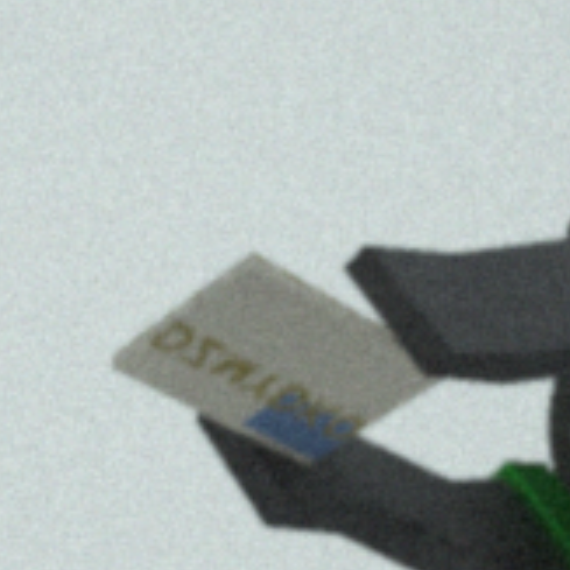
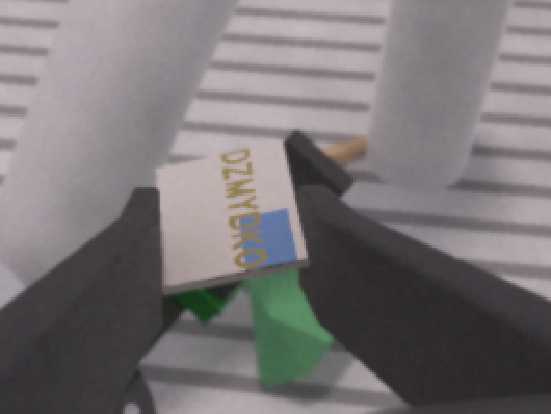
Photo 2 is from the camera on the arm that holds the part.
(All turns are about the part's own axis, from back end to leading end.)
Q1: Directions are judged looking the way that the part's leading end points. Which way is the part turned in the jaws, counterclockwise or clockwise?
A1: Counterclockwise
